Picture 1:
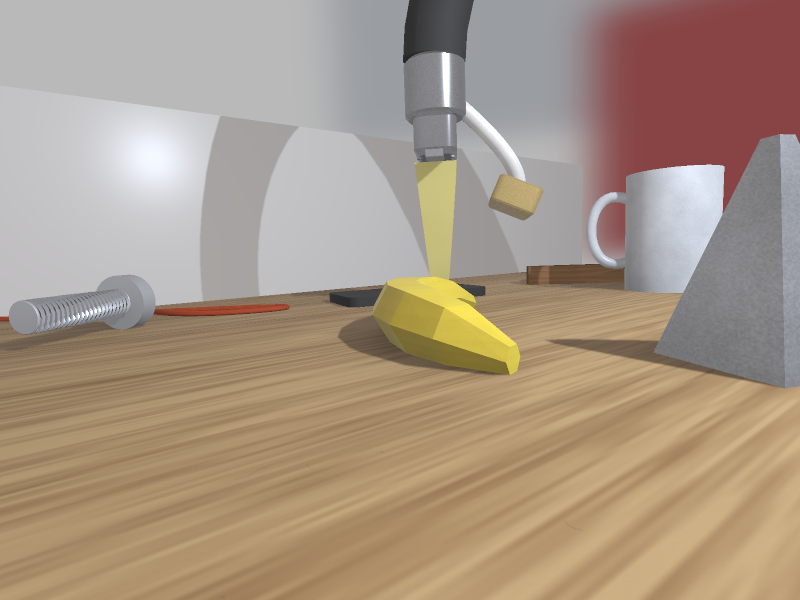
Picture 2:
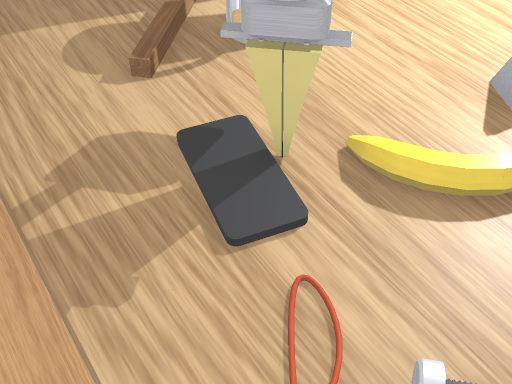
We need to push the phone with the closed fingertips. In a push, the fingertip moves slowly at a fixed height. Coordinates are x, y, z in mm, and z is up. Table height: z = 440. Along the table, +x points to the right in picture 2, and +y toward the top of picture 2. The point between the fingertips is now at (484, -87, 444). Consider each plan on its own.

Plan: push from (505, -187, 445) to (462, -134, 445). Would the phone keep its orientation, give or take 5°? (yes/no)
yes

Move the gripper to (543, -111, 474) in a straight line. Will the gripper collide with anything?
No

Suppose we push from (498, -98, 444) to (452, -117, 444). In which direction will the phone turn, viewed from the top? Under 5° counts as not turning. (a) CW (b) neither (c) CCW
a

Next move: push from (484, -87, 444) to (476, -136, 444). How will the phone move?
It slides, and turns clockwise by about 15° (seen from above).
